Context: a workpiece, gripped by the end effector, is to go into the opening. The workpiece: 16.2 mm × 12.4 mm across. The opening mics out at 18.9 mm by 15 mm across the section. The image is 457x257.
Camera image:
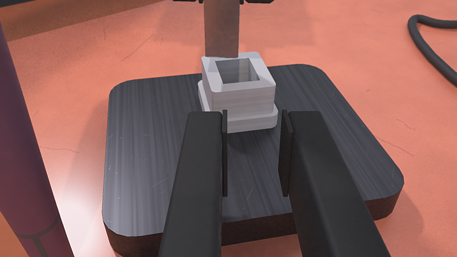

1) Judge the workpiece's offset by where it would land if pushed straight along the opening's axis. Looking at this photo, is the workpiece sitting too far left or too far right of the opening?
It's sitting too far left.
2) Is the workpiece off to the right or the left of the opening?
It's off to the left.
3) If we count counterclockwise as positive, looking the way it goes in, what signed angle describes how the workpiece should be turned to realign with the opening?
14°
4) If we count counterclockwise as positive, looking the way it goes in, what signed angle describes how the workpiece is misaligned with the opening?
-14°
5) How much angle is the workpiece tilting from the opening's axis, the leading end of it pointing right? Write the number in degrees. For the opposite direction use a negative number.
0
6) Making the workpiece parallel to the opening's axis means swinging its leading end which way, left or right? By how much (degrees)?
0 deg
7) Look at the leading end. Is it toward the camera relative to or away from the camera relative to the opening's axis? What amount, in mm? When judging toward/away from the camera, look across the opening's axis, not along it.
Toward, 1.2 mm
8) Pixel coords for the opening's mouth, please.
(236, 70)
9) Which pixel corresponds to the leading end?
(222, 49)
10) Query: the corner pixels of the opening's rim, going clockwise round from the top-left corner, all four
(214, 61), (249, 57), (260, 80), (223, 84)
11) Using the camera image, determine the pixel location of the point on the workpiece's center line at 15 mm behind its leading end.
(222, 12)
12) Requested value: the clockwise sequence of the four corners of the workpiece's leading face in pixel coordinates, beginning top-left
(210, 40), (237, 41), (235, 58), (207, 57)
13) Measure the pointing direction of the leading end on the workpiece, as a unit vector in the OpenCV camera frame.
[-0.01, 0.78, 0.63]
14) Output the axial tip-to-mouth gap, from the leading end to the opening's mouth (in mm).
10.1 mm
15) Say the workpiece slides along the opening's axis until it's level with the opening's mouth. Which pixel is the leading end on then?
(222, 71)
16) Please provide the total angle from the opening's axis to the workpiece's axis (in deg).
0 deg
